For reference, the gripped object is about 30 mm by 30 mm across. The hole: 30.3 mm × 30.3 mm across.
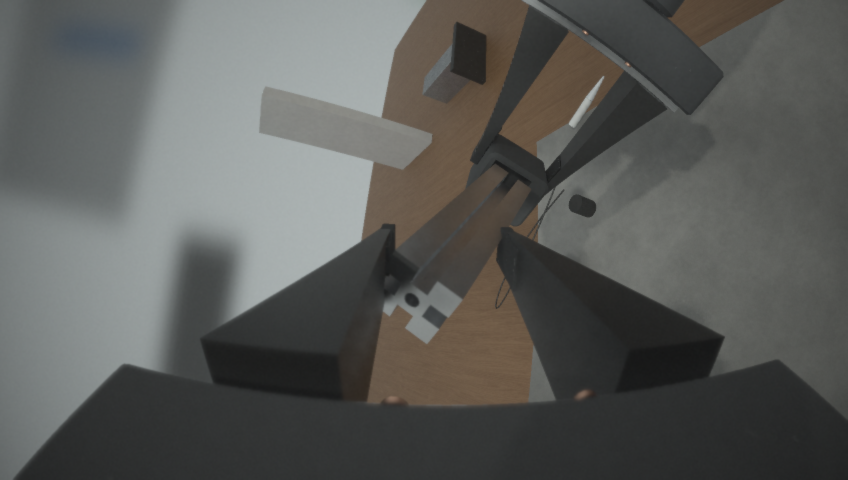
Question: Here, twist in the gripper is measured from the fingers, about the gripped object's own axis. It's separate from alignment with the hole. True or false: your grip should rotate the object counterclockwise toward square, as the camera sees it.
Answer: True
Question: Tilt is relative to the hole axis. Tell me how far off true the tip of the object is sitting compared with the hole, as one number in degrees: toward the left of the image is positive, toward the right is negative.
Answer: -13°
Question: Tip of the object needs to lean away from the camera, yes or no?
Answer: No
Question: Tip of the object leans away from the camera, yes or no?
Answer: Yes
